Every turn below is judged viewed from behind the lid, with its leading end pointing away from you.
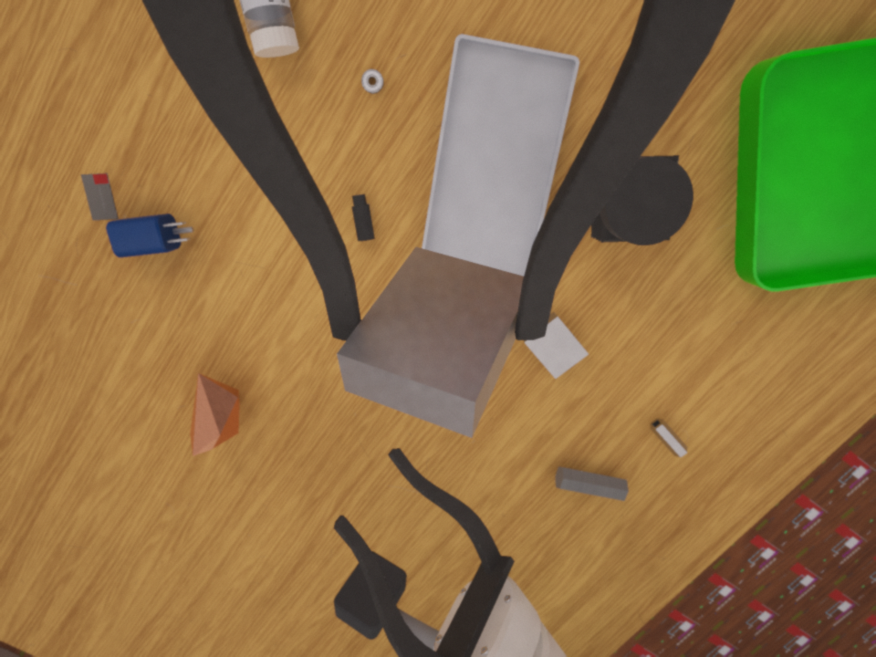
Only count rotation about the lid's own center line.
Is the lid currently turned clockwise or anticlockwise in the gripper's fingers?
clockwise

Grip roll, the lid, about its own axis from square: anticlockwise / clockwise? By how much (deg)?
24 degrees clockwise

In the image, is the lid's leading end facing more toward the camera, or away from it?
away
